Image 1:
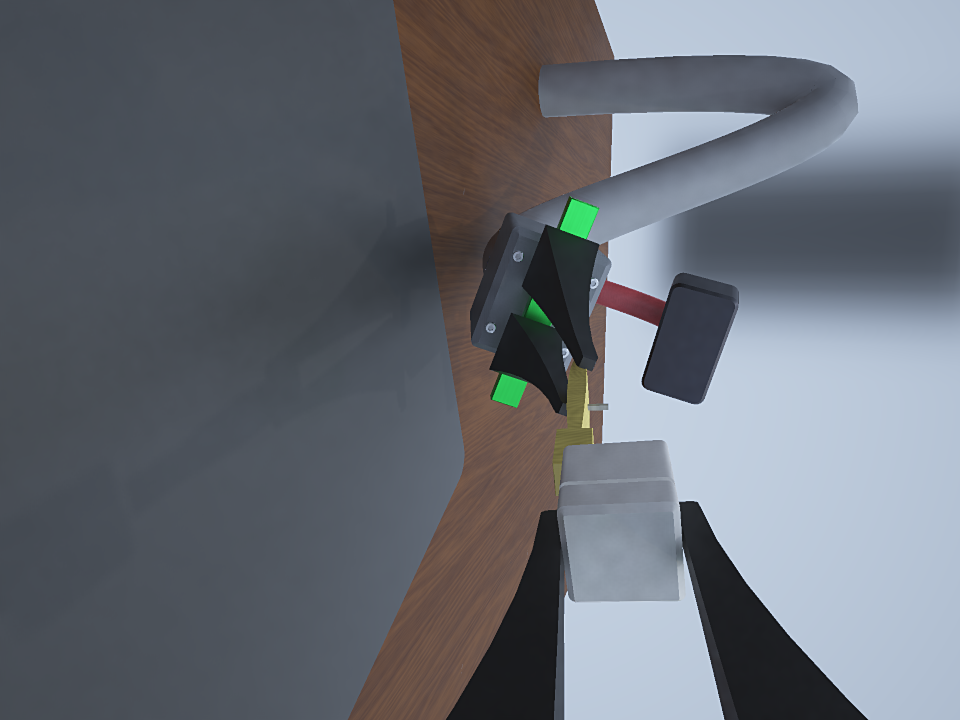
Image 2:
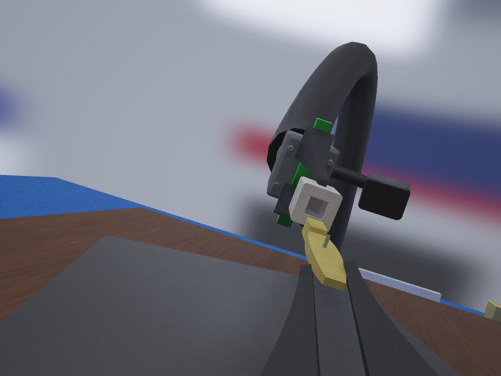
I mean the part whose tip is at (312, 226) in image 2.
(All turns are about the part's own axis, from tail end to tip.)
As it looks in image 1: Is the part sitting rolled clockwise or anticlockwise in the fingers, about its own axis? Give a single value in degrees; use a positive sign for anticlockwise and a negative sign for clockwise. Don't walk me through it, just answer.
+26
